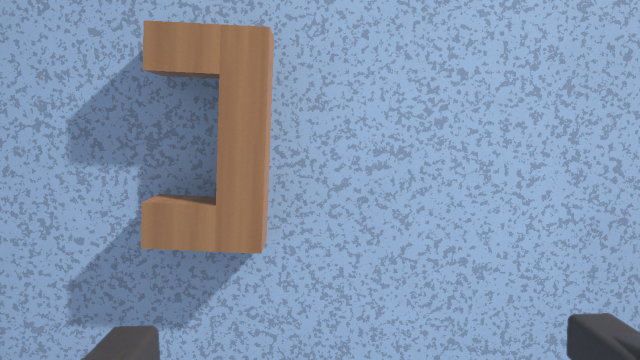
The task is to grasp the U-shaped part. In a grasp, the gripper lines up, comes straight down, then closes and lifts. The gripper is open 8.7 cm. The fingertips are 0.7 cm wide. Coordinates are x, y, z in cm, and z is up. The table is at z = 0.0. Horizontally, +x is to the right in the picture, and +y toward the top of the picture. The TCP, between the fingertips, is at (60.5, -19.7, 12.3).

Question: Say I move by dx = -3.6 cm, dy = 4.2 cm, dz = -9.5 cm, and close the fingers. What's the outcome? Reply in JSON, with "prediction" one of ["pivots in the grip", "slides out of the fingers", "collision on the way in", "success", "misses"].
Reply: {"prediction": "misses"}

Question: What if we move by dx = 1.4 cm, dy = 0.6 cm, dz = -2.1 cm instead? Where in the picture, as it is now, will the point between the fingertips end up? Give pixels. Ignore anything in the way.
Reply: (410, 284)

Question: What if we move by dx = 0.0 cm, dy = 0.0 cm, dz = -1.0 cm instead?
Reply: (358, 324)

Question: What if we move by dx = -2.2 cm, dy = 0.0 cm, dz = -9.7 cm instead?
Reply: (284, 240)

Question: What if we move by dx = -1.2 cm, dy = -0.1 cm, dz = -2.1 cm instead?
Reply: (306, 310)
